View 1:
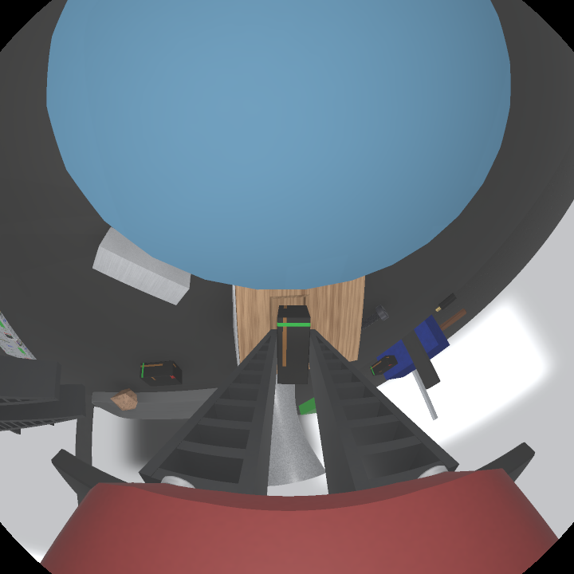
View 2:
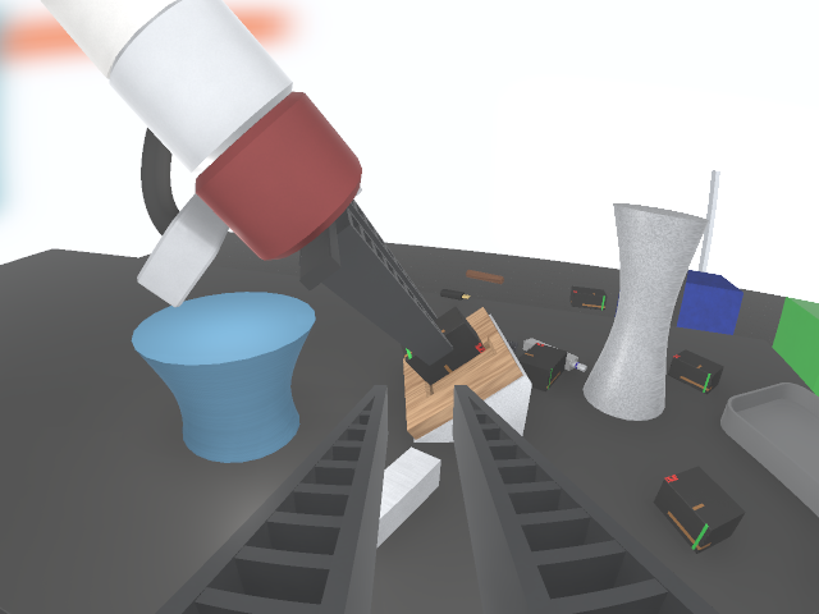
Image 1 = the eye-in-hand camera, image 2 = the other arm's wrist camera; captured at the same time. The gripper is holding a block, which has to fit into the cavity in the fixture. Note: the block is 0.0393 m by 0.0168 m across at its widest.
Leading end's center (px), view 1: (292, 335)
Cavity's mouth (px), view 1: (290, 331)
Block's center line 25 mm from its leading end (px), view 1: (293, 352)
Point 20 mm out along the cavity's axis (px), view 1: (299, 344)
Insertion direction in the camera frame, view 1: [-0.27, -0.17, 0.95]
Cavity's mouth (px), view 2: (458, 365)
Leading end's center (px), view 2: (454, 359)
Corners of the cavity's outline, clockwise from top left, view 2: (426, 376), (485, 338), (493, 354), (429, 394)
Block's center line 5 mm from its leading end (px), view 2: (450, 354)
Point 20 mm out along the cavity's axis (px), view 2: (440, 341)
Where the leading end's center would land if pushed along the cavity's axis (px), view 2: (458, 365)
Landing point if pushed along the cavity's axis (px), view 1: (290, 332)
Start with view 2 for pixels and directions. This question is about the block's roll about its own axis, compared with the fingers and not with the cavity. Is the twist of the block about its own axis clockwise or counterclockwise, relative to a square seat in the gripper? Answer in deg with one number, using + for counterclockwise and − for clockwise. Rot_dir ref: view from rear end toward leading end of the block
-1
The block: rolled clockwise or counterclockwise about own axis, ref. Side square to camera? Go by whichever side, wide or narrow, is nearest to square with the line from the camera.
Clockwise
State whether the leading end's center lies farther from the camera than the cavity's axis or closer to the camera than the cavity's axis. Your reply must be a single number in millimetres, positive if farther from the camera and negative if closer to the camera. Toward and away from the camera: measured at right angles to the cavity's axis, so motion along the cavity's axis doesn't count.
-0.1
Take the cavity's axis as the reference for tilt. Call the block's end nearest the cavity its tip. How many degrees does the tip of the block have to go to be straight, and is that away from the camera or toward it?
16°, toward the camera
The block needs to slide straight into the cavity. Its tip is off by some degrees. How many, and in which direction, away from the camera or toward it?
16 degrees, away from the camera.
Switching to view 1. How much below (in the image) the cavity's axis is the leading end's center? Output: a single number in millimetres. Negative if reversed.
0.3
